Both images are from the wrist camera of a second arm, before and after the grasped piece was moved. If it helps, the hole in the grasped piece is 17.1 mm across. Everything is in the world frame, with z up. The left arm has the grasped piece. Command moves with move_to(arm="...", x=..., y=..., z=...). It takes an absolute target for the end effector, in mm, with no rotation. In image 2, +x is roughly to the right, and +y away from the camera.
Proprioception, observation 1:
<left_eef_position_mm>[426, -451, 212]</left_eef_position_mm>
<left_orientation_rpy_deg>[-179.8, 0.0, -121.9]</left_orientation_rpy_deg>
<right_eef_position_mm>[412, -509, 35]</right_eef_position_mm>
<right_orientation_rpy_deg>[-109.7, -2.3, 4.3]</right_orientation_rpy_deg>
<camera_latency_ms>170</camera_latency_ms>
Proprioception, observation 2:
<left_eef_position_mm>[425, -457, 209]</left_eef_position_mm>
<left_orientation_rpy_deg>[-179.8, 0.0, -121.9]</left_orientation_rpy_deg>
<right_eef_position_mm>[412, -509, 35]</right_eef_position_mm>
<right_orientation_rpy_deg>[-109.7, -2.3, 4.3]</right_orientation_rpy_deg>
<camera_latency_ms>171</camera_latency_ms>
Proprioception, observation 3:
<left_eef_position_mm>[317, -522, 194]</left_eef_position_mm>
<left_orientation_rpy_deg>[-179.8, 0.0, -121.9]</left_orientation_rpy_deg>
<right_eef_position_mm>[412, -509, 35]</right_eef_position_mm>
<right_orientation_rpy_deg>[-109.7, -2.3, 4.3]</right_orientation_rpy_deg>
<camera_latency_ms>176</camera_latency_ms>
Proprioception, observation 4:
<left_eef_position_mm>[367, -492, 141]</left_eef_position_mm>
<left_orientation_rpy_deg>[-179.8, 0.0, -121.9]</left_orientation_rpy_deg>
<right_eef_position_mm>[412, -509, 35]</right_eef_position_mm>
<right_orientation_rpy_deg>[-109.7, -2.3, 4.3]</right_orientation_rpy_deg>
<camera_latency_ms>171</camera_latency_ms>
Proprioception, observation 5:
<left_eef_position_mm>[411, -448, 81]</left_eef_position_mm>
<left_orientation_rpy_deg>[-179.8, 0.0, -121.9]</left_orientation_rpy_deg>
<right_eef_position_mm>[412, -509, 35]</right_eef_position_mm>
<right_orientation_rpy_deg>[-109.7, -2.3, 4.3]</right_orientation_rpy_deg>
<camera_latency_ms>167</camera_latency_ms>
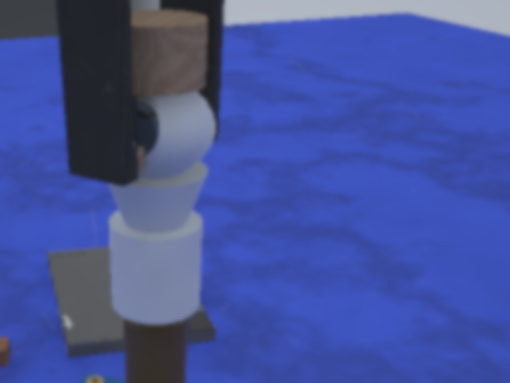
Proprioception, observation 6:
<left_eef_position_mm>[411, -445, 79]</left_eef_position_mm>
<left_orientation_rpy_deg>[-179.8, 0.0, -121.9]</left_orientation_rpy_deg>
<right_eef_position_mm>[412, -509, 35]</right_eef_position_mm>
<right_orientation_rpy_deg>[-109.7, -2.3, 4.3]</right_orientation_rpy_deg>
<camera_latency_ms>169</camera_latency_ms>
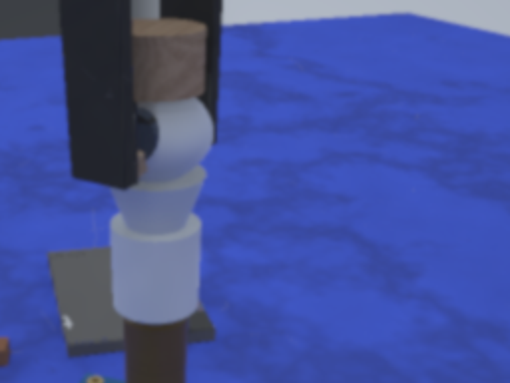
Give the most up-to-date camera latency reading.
169 ms
